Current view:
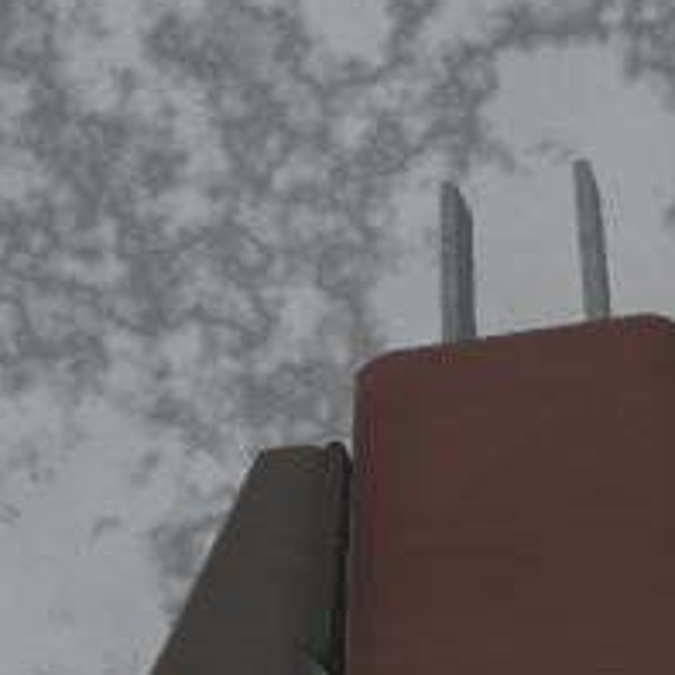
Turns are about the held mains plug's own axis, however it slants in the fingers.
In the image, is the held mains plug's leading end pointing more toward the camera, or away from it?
away
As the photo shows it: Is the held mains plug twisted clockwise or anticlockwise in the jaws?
anticlockwise
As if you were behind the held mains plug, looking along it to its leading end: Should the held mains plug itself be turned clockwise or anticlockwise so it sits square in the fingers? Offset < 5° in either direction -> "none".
clockwise
